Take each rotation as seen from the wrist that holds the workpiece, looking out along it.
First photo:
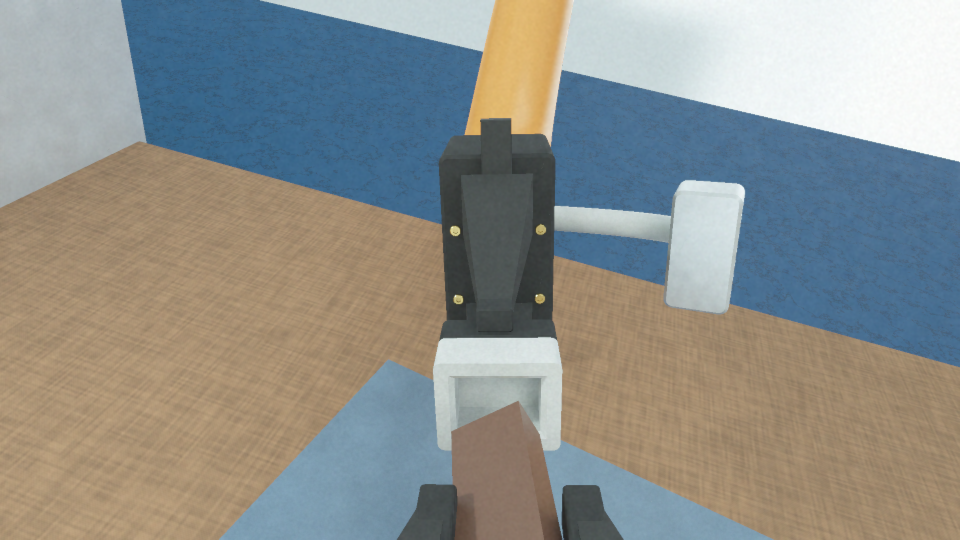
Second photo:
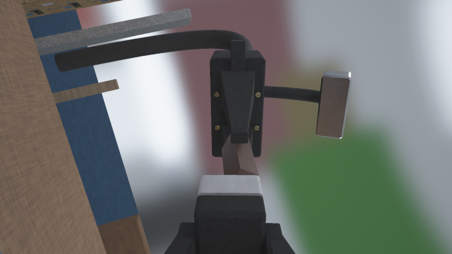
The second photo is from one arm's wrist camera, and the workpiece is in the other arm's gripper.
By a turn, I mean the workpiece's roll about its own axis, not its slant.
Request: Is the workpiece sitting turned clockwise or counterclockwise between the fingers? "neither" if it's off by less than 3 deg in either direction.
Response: counterclockwise
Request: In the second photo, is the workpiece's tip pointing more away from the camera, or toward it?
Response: toward
